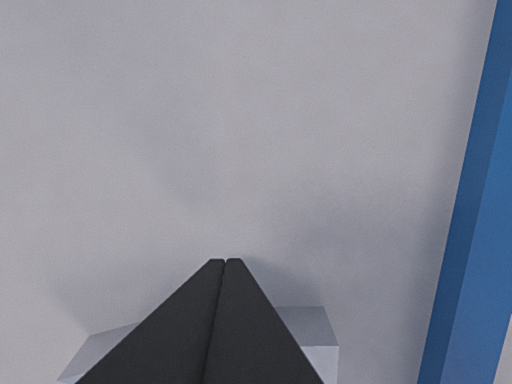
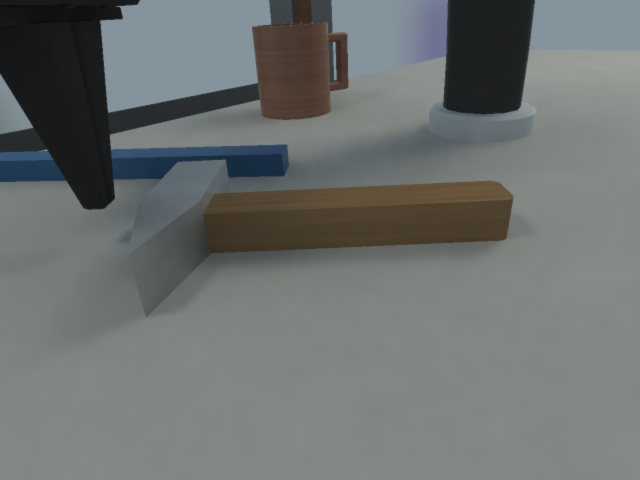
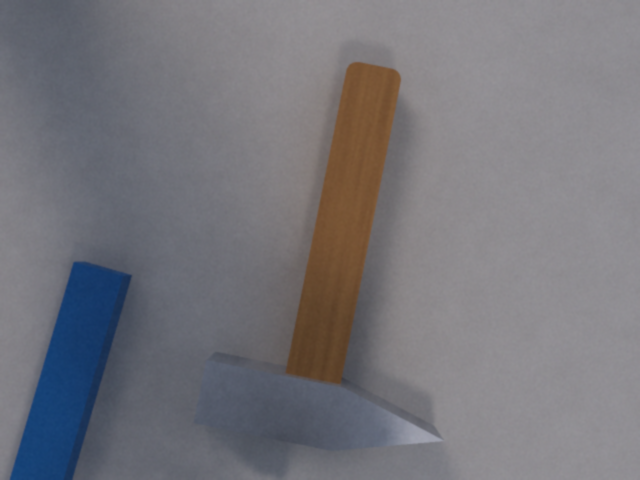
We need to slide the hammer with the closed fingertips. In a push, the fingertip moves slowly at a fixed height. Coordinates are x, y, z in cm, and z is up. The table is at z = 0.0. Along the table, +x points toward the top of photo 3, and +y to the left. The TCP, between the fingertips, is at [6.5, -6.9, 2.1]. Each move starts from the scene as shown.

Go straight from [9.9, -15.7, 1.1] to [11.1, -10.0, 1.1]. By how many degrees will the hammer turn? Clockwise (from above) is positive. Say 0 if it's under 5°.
16

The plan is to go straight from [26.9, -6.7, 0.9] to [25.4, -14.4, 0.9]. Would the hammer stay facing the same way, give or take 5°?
No.

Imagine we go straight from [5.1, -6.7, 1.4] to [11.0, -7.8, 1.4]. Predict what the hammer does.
It slides along with almost no turn.

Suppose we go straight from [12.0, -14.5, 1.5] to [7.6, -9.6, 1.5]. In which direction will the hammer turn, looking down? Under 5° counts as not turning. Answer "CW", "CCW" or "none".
CW

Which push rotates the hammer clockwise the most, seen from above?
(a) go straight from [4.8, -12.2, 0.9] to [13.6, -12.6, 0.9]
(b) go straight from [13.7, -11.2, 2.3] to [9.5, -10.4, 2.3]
(b)

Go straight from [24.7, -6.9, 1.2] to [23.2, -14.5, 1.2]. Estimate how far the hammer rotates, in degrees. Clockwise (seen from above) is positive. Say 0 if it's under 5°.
24

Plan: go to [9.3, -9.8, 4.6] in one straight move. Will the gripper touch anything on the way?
No.

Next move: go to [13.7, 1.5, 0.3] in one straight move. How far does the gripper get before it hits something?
About 4.5 cm
